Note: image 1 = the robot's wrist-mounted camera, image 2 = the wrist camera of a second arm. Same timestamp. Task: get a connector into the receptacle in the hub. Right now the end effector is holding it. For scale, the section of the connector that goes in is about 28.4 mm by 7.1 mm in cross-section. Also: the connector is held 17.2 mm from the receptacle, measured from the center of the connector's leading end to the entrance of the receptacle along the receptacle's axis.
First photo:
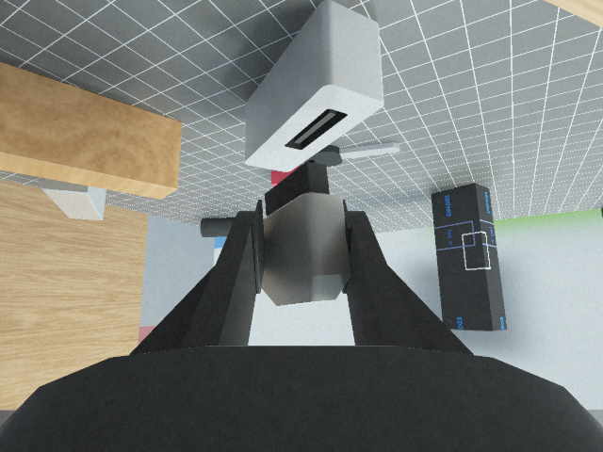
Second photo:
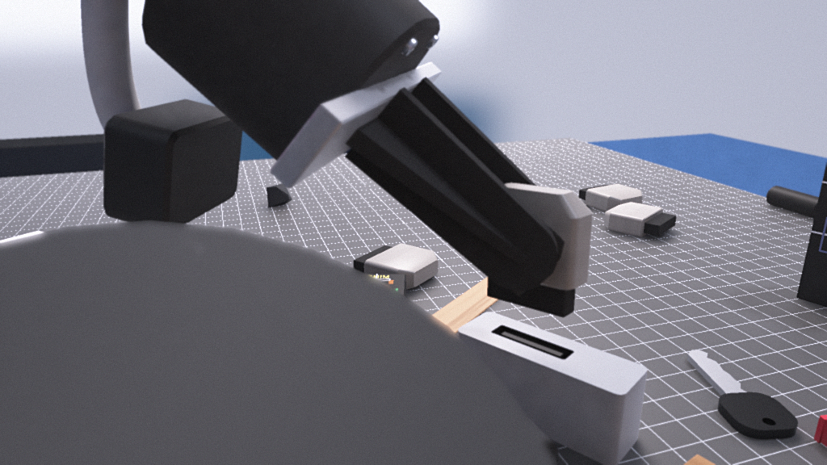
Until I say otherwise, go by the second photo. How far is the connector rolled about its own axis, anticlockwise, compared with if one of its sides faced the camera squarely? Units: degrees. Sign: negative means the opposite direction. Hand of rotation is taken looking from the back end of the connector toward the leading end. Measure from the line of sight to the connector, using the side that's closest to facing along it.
-30
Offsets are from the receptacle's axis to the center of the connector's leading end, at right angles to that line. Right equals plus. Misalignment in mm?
-1.6 mm
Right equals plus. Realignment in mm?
1.6 mm
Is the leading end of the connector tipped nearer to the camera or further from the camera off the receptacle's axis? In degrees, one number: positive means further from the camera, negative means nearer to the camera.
-5
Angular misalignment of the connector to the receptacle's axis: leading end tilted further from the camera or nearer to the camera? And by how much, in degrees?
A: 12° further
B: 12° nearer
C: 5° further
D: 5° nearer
D
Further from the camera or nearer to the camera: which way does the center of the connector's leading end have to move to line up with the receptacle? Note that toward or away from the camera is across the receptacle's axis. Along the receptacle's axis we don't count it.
Further
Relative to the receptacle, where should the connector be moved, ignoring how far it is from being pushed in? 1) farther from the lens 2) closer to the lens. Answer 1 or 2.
1
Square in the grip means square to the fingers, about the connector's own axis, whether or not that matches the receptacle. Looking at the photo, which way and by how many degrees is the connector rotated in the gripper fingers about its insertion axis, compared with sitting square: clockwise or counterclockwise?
clockwise, 30°
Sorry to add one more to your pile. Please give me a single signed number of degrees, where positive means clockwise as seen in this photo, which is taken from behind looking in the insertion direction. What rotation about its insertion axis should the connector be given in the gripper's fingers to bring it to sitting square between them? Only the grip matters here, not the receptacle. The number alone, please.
-30
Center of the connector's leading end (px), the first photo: (292, 180)
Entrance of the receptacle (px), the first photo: (313, 131)
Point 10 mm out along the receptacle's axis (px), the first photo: (313, 160)
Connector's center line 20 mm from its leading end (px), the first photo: (298, 243)
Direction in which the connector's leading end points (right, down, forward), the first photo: [-0.09, -0.97, 0.22]
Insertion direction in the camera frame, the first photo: [-0.01, -0.98, 0.21]
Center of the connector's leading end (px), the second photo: (528, 303)
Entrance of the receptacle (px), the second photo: (531, 341)
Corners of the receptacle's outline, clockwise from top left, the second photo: (489, 332), (501, 324), (575, 351), (564, 360)
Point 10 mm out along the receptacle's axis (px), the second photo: (533, 314)
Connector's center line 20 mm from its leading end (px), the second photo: (531, 243)
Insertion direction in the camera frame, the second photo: [0.01, 0.94, 0.33]
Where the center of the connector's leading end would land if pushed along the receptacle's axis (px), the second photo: (525, 351)
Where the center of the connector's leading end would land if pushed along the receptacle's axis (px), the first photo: (292, 129)
